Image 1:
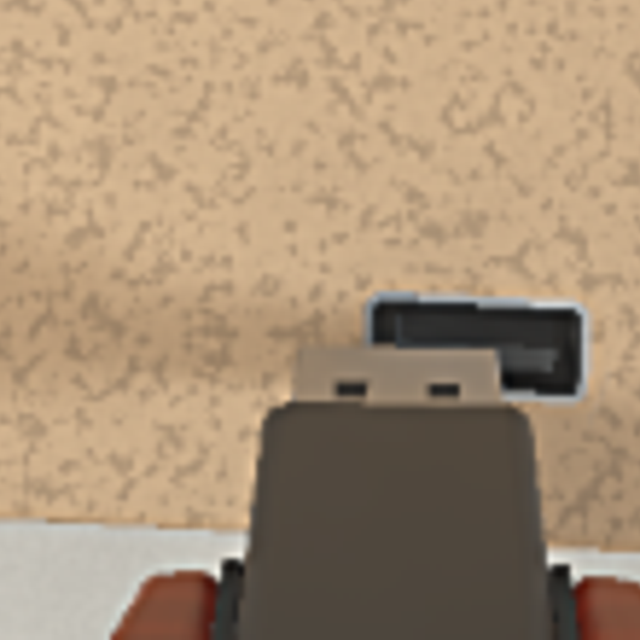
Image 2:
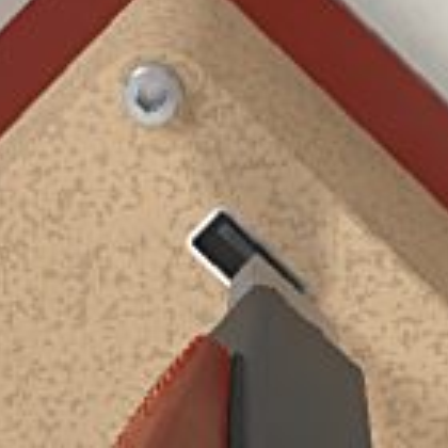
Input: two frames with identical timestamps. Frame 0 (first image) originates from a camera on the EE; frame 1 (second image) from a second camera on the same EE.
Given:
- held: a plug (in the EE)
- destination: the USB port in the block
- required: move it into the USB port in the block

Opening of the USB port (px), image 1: (476, 347)
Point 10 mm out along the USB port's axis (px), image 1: (481, 424)
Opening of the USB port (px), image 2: (247, 265)
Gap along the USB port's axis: 3 mm
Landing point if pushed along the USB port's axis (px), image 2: (283, 289)
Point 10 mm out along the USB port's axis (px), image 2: (243, 308)
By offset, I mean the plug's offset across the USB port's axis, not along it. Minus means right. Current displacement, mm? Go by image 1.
5 mm
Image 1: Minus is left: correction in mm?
5 mm
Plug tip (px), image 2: (283, 304)
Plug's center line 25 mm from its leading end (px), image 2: (282, 433)
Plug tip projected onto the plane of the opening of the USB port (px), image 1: (397, 358)
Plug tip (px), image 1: (397, 383)
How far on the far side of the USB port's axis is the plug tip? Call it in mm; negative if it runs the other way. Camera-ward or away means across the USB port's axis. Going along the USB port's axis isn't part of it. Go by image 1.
1
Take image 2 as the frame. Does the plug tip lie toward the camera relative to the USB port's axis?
No
